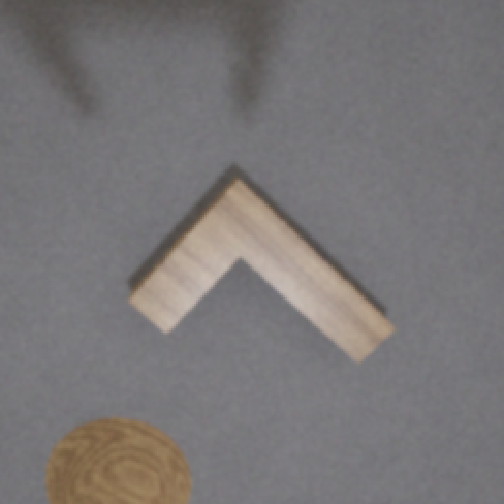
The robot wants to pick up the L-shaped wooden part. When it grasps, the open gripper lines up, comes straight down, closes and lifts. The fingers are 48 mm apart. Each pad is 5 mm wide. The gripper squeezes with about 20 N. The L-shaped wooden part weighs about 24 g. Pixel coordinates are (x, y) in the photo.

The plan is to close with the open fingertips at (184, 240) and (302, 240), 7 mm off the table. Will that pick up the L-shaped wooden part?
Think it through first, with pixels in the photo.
Way in: a finger hits the L-shaped wooden part at (183, 247).
Answer: No.
